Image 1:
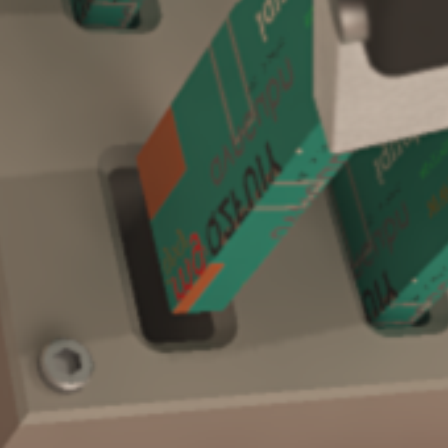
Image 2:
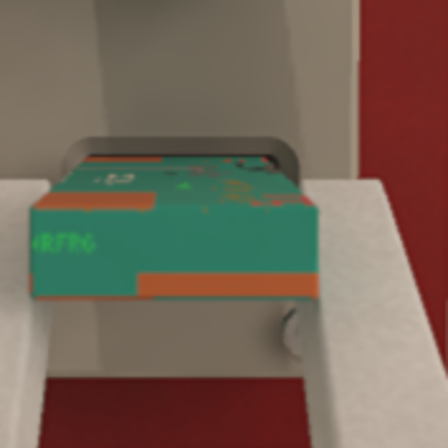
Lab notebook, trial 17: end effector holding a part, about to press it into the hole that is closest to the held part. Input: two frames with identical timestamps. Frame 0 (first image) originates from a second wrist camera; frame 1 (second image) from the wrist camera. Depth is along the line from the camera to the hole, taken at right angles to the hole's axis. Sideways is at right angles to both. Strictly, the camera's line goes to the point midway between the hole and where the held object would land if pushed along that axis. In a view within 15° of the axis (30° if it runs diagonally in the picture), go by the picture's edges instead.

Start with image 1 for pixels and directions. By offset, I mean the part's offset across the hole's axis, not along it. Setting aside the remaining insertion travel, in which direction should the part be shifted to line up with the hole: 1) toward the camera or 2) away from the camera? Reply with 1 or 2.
1
